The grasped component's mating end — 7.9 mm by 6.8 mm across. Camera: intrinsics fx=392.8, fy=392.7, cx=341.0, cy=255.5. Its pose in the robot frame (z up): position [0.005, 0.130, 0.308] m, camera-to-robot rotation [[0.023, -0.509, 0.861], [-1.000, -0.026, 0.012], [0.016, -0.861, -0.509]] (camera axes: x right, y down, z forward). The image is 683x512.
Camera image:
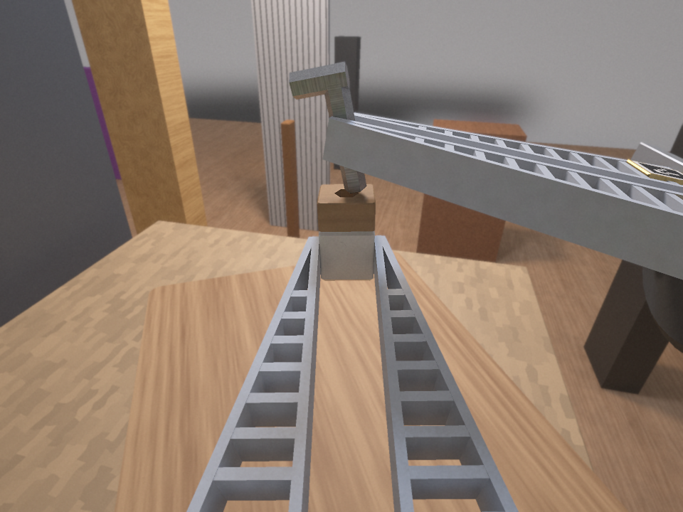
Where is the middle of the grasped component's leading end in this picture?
(355, 188)

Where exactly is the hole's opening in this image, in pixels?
(346, 193)

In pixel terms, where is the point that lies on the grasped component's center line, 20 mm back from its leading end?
(344, 133)

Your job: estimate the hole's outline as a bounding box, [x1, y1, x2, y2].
[334, 189, 358, 197]

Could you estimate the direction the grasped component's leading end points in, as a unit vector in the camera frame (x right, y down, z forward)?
[0.19, 0.79, 0.58]

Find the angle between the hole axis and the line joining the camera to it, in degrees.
68

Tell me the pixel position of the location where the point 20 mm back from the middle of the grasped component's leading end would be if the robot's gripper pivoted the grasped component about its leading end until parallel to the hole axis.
(355, 130)

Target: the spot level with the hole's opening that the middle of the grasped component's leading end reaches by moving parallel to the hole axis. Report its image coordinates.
(355, 193)

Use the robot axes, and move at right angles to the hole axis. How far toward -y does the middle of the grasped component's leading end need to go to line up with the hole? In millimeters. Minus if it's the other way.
-3

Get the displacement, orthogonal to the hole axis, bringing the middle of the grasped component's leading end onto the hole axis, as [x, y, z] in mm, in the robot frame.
[0.0, 3.2, -0.1]

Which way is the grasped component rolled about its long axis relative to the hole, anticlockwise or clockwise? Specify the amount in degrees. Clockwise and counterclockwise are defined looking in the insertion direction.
5 degrees clockwise

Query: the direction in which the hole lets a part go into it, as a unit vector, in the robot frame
[0.00, -0.03, -1.00]

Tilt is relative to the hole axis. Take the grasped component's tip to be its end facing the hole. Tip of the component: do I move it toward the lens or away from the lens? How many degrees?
Toward the lens, 6°

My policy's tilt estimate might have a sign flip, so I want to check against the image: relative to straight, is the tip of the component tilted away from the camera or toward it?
The tip is tilted away from the camera.

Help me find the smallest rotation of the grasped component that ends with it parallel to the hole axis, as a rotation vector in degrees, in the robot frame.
[10, 6, 0]
